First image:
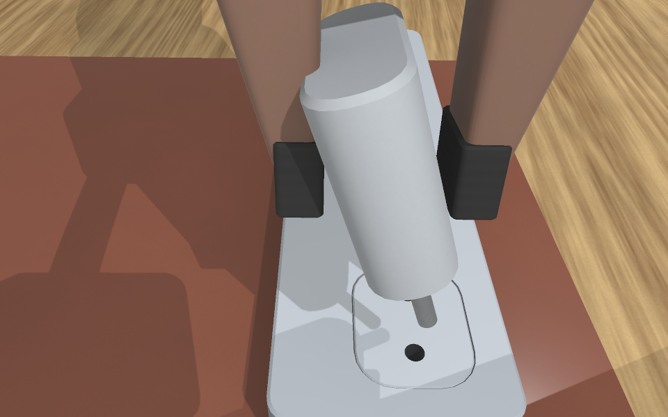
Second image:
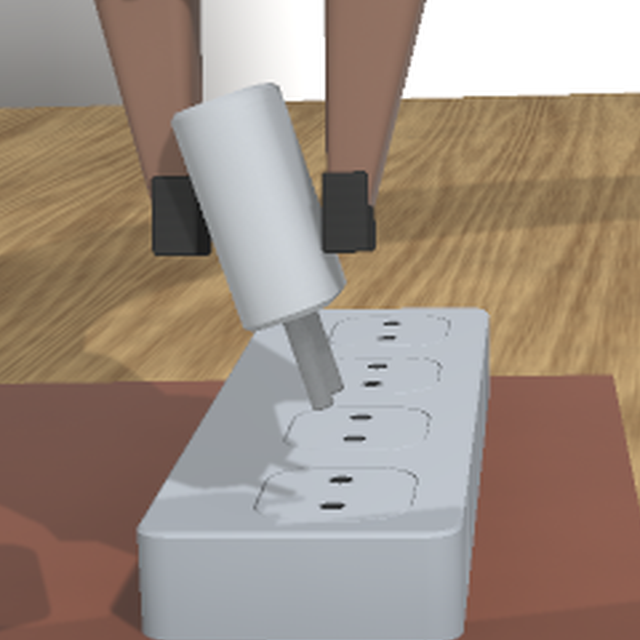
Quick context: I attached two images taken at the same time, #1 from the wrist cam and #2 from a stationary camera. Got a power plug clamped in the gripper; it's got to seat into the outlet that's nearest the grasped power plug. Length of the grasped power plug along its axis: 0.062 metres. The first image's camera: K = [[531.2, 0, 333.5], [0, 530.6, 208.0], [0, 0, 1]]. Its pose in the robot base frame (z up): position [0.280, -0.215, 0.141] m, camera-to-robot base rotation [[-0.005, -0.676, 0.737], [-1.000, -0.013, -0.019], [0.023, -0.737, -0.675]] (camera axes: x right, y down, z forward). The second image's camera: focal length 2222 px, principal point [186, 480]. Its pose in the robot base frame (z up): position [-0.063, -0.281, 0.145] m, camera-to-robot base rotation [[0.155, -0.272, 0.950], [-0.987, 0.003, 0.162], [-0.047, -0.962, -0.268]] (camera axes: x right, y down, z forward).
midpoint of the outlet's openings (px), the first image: [410, 321]
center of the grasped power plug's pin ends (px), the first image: [422, 290]
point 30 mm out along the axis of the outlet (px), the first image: [426, 245]
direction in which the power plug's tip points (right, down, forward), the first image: [0.29, 0.76, 0.59]
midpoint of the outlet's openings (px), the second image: [336, 492]
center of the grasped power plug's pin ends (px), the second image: [329, 400]
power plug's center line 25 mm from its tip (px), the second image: [287, 279]
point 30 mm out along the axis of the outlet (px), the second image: [332, 346]
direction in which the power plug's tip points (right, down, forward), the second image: [0.34, 0.93, 0.13]
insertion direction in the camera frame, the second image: [0.05, 0.96, 0.27]
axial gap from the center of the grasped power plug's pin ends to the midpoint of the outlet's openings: 20.5 mm
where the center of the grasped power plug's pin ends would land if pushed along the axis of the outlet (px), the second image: [332, 500]
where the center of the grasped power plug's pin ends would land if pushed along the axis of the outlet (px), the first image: [411, 339]
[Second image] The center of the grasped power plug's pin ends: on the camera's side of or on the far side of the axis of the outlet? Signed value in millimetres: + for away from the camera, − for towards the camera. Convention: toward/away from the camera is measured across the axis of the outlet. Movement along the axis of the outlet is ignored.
-5.5
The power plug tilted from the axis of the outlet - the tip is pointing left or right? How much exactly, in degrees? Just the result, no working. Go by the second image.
17° right
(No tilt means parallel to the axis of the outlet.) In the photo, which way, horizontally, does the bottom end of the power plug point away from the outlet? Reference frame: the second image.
Right
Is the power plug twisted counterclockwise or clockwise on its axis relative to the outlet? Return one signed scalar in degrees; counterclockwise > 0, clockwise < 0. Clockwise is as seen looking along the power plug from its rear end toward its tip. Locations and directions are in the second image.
0
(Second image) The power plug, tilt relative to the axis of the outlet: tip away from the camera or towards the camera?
towards
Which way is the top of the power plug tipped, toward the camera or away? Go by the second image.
away
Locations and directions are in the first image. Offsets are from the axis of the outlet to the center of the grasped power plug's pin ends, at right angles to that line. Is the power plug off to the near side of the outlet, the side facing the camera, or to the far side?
near
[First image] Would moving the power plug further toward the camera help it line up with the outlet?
No
